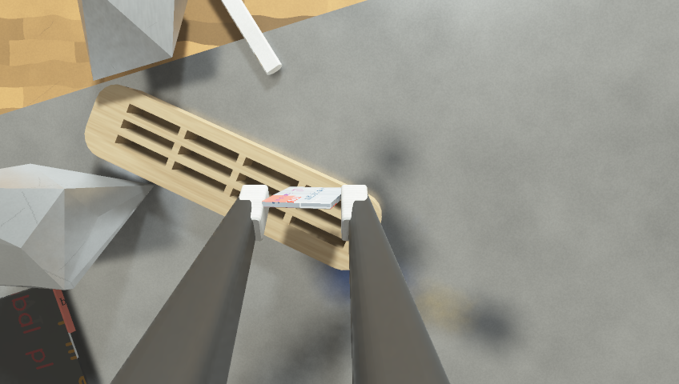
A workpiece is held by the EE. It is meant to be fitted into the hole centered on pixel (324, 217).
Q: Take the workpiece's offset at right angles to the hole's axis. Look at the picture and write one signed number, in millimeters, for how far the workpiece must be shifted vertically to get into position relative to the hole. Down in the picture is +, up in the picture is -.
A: +13.0 mm
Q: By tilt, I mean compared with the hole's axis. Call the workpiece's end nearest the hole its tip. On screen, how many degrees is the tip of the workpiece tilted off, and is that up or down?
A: 5°, up
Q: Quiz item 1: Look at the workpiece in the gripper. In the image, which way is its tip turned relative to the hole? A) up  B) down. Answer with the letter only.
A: A
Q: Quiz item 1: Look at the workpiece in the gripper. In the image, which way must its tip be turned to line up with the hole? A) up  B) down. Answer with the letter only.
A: B
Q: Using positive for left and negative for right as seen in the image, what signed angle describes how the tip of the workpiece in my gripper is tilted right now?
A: -5°
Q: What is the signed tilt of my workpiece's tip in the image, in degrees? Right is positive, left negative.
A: 5°
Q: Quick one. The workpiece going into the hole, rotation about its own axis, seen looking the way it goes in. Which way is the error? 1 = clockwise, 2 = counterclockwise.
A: 2
